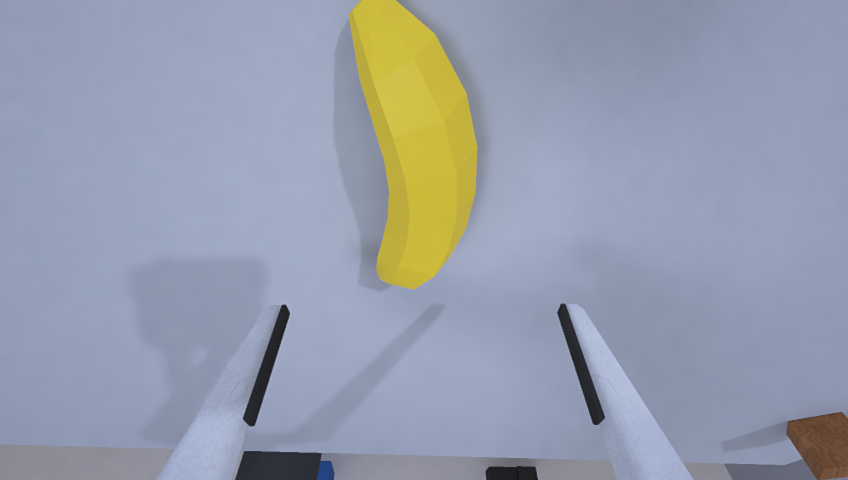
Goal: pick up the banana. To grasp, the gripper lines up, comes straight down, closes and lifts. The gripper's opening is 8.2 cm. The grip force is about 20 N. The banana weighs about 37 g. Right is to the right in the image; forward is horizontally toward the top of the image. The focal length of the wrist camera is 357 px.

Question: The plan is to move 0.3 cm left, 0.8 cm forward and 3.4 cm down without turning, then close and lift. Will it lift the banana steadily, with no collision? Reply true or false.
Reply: true
